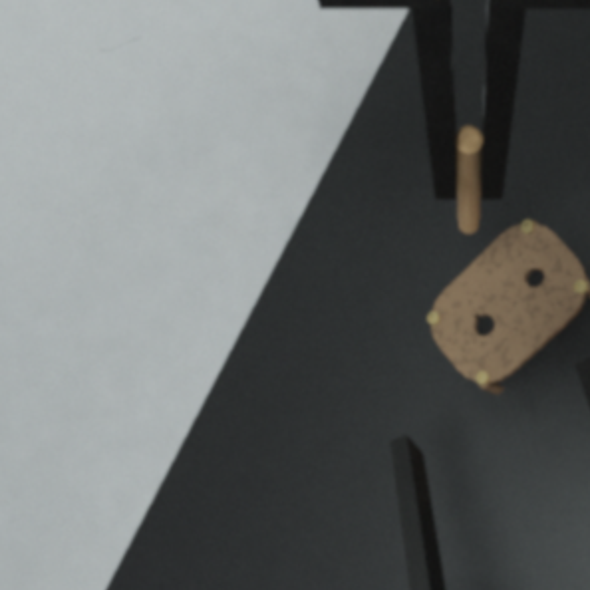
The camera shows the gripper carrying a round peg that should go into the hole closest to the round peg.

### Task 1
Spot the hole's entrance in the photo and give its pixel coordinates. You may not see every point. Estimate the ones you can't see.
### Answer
(534, 277)
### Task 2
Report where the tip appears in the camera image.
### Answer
(468, 224)
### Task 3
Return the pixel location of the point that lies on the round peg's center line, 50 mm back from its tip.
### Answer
(468, 143)
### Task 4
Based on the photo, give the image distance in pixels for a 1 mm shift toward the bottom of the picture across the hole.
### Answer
2.7
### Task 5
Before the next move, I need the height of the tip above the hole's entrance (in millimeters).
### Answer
71.1 mm
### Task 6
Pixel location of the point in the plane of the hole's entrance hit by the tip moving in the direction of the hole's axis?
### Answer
(534, 286)
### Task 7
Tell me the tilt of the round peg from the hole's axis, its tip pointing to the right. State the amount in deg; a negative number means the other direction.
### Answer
-20
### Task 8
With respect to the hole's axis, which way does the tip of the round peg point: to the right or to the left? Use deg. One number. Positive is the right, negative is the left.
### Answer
-20
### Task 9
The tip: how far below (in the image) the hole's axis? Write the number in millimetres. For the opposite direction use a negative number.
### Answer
3.4
